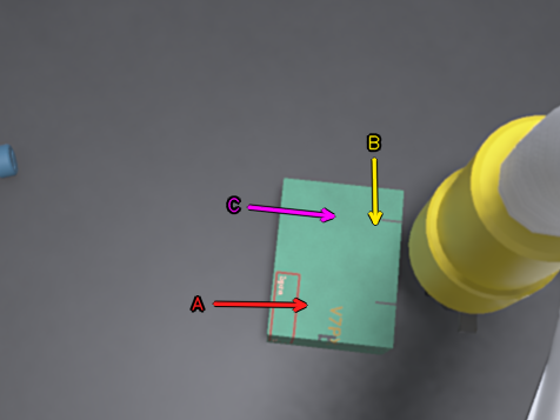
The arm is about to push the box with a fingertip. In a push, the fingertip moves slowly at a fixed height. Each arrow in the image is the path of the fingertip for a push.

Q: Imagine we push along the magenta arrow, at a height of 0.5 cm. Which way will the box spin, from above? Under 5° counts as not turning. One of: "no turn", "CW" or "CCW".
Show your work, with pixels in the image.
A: The push goes from [249, 207] to [332, 216].
In the image, it goes mostly right.
The center of mass is at [333, 268]. Projected to the push's height, it's at [331, 273].
The push's line passes above the center of mass.
Pushing right, above the center of mass, turns it clockwise.
Answer: CW
